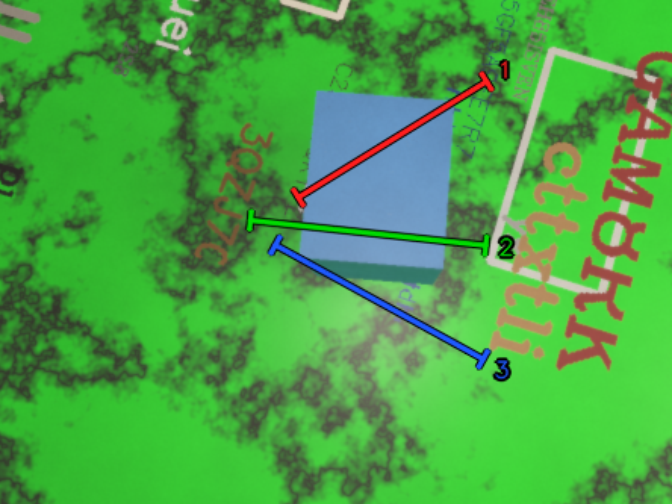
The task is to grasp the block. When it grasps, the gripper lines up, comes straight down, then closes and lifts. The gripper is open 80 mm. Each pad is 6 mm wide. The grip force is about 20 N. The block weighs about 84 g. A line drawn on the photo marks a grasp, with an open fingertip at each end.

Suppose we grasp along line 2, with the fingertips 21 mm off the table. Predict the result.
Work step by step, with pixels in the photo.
Open fingertips: (250, 220) and (485, 245)
Way in: clear.
The fingers overlap it by 20 mm from their tips.
Width at the pads: 42 mm
Once gripped, the pads press on it head-on.
Weight: about 84 g
Center of mass: (379, 196), 13 mm horizontally from the middle of where it's gripped
The pads can hold that.
Answer: It's held firmly, and lifts cleanly.
